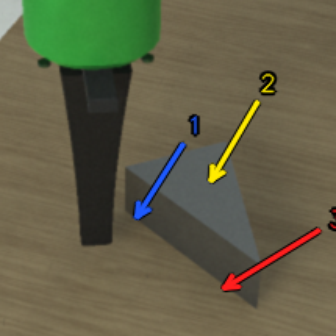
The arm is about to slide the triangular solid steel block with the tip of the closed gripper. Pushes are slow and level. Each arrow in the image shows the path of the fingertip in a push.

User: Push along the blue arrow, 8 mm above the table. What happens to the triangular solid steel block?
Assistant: It slides, and turns counterclockwise by about 30° (seen from above).
